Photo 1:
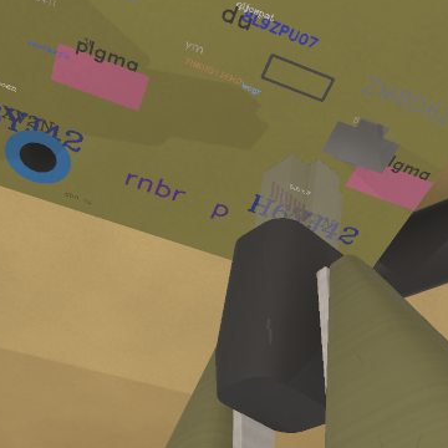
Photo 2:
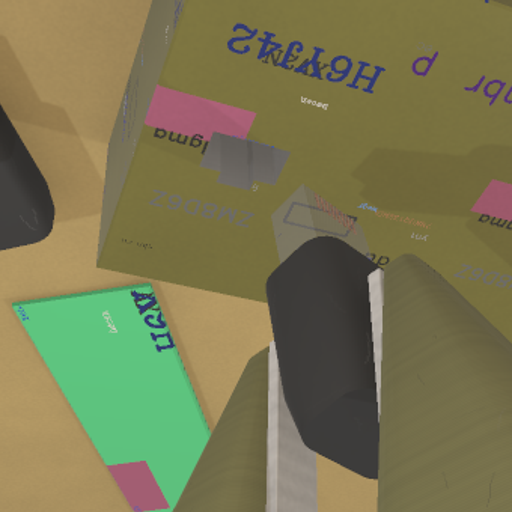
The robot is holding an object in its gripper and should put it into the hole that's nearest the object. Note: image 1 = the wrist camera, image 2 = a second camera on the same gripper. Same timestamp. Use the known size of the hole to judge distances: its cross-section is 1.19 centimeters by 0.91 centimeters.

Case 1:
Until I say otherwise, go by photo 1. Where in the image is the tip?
(303, 182)
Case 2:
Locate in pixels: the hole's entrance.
(360, 148)
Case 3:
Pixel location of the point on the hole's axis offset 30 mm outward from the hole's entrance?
(367, 270)
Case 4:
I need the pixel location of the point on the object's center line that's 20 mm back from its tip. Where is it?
(291, 281)
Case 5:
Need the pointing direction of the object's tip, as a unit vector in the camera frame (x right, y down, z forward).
[0.12, -0.82, 0.56]
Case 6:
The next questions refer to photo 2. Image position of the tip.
(316, 219)
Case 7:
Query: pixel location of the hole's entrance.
(245, 159)
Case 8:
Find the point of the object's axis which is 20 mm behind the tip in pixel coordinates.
(340, 312)
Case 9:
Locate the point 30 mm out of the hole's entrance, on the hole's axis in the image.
(251, 314)
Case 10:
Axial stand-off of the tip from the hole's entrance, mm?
11.8 mm
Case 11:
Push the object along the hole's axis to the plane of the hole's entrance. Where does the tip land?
(310, 164)
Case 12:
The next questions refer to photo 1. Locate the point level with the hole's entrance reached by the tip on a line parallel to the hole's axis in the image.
(304, 139)
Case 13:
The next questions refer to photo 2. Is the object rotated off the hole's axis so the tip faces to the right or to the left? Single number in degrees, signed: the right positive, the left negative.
-4
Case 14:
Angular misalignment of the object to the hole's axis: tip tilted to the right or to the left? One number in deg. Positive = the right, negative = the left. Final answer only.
-4
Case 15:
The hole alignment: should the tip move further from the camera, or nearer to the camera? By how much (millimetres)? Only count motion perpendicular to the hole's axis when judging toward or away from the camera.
1.9 mm nearer
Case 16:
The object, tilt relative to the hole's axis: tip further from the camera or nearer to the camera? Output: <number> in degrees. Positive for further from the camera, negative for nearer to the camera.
+8
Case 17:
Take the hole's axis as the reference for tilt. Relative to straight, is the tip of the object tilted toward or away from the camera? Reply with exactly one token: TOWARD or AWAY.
AWAY
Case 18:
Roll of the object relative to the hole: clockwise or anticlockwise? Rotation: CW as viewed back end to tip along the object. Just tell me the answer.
Clockwise
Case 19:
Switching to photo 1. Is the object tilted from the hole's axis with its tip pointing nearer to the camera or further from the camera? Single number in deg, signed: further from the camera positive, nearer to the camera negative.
-8
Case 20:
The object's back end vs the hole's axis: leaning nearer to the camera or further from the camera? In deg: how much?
8 deg further
